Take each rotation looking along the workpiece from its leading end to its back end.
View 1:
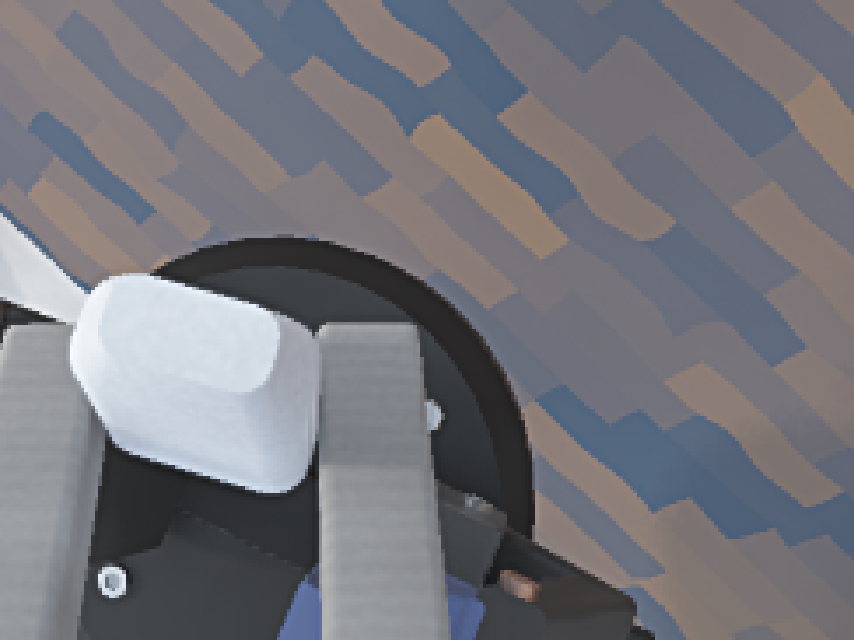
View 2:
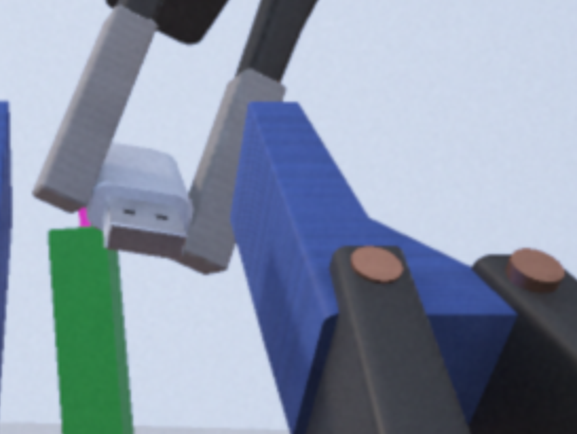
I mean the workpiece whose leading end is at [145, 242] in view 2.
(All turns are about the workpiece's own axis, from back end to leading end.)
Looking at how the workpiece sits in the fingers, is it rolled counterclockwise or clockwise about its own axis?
counterclockwise
